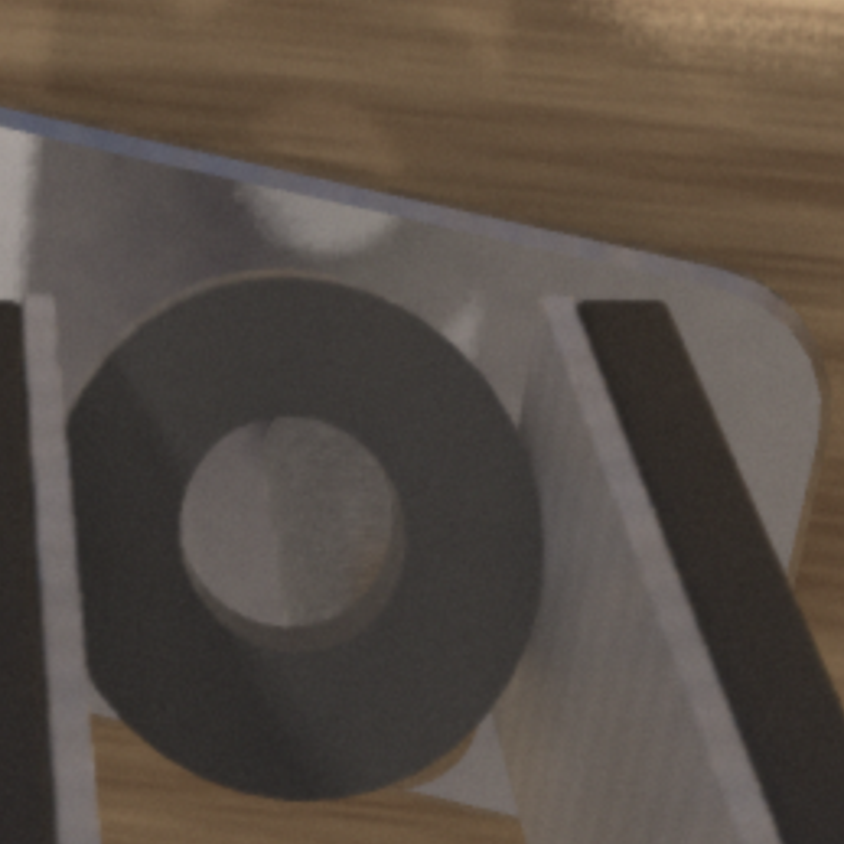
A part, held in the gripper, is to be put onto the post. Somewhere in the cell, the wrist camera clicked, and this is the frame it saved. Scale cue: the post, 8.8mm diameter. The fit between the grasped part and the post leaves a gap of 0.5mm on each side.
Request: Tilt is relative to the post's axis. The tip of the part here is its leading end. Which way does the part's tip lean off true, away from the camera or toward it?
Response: Away
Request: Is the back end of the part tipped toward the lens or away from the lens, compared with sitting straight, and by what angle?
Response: Toward the lens, 13.6°
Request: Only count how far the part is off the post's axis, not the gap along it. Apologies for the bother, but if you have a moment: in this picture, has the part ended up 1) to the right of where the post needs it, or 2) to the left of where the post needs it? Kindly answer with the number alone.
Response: 2
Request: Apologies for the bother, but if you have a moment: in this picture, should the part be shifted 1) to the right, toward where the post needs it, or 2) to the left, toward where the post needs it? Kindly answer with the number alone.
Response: 1
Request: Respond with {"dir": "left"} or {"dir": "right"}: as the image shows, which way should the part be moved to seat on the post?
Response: {"dir": "right"}
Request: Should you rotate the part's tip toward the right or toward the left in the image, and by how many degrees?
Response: Toward the right, 2.8°
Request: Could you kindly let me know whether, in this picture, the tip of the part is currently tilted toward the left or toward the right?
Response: The tip is tilted toward the left.
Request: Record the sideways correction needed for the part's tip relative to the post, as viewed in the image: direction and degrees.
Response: Right, 2.8°
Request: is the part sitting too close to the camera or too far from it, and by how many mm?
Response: too close to the camera, 12 mm
